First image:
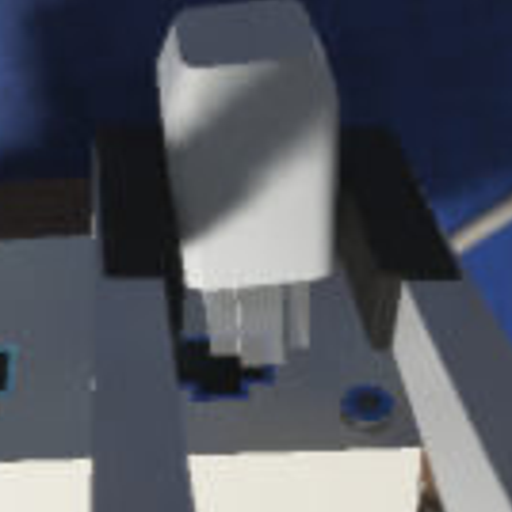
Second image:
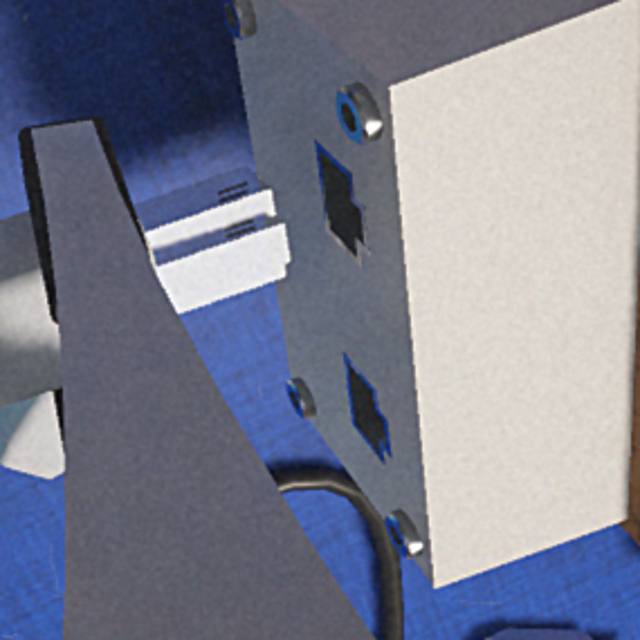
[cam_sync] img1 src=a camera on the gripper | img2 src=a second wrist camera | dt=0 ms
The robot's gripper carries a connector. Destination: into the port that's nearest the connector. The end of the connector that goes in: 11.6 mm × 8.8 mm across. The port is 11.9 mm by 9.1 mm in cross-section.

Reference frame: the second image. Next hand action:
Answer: Twist the connector 4° clockwise, as seen from its tail end. Move the connector 1 mm toward the bottom of the picture and 7 mm to the far side. Then slide it straight in.
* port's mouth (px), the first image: (219, 360)
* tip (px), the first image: (257, 332)
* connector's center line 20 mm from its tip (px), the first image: (251, 210)
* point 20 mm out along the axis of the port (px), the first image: (208, 252)
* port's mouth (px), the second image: (338, 203)
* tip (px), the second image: (267, 219)
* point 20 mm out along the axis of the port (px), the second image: (179, 263)
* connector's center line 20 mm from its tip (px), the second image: (100, 278)
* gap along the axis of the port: 10 mm
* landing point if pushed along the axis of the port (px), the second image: (354, 187)
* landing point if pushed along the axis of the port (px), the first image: (260, 387)

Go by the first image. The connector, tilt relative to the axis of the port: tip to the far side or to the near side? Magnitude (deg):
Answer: 1° to the near side
